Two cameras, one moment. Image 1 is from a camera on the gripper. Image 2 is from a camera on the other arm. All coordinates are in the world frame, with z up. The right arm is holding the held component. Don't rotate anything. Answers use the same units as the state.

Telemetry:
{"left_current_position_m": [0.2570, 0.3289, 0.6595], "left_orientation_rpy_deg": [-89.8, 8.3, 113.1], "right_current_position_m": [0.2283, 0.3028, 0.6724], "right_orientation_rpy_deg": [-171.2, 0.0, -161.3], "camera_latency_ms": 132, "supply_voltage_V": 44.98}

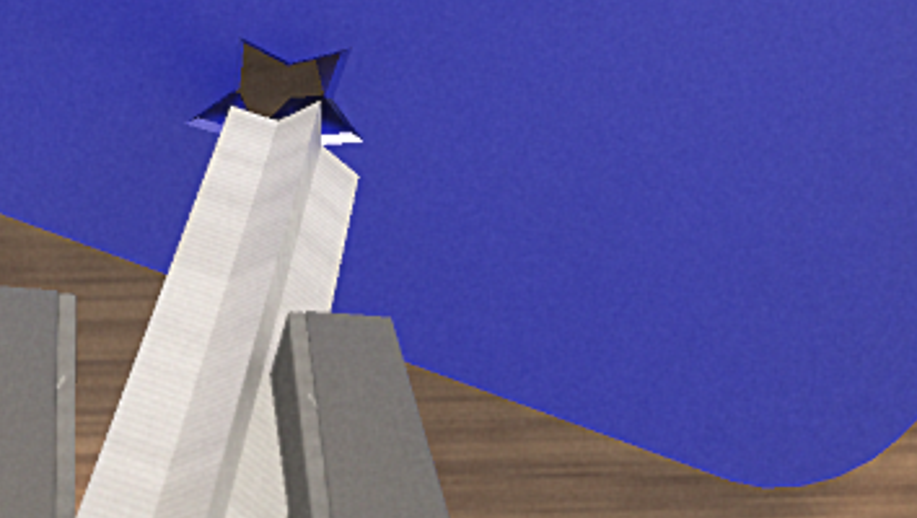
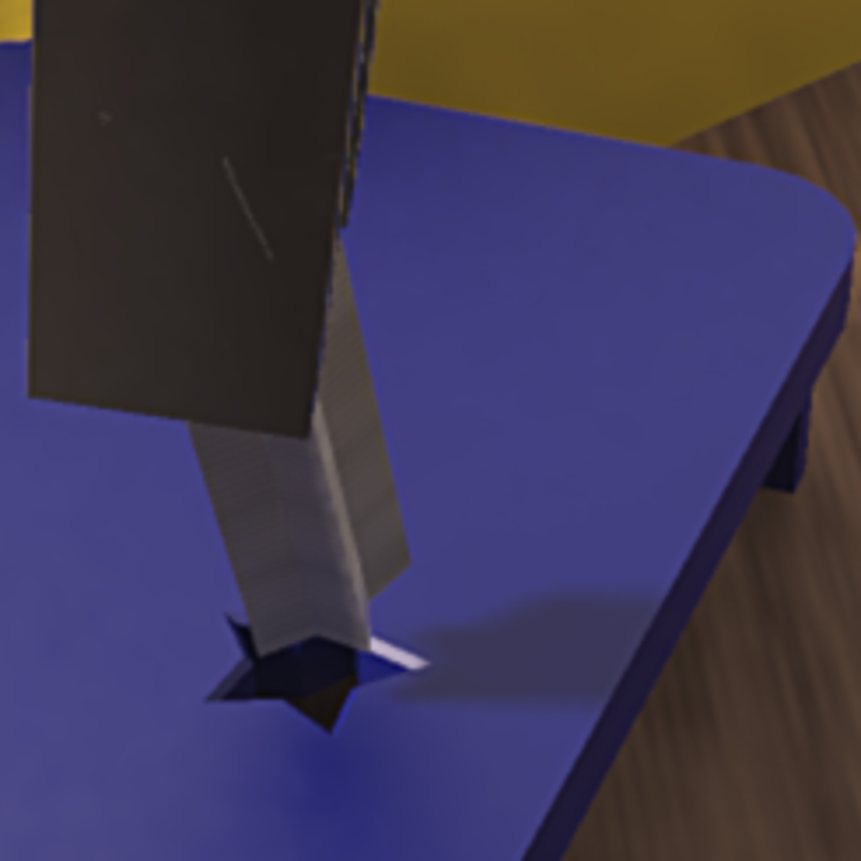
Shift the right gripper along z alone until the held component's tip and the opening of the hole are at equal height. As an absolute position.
[0.2283, 0.3028, 0.6676]
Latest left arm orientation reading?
[-89.8, 8.3, 113.1]
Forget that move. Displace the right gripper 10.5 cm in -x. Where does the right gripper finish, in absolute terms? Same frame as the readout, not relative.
[0.1233, 0.3028, 0.6724]
